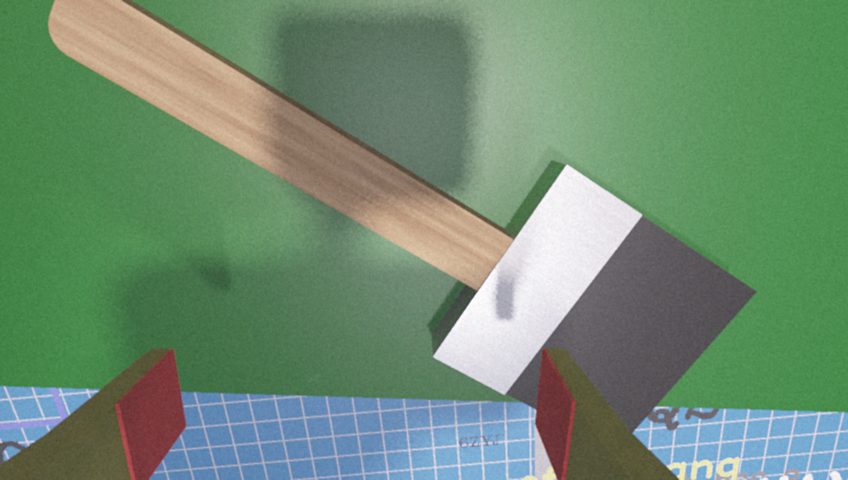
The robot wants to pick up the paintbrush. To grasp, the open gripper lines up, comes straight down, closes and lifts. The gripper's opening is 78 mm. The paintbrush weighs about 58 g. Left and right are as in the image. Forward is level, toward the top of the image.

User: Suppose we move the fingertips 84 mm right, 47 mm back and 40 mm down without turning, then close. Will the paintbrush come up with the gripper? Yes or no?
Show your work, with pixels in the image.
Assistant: Open fingertips: (513, 430) and (738, 428)
Their height above the table: 5 mm
Way in: clear.
The fingers overlap it by 7 mm from their tips.
They meet a corner or a slope.
That's too steep for friction to hold.
Answer: No

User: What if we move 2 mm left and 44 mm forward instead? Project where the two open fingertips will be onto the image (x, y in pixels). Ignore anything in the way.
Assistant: (133, 184) and (546, 188)

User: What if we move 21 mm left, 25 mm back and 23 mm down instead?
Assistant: (161, 416) and (437, 414)

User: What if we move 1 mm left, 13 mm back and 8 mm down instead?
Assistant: (201, 417) and (522, 415)

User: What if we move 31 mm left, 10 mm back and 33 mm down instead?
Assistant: (134, 349) and (400, 348)

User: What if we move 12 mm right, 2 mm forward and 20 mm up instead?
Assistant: (192, 449) and (638, 445)

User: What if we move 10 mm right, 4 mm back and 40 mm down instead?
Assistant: (281, 319) and (533, 319)
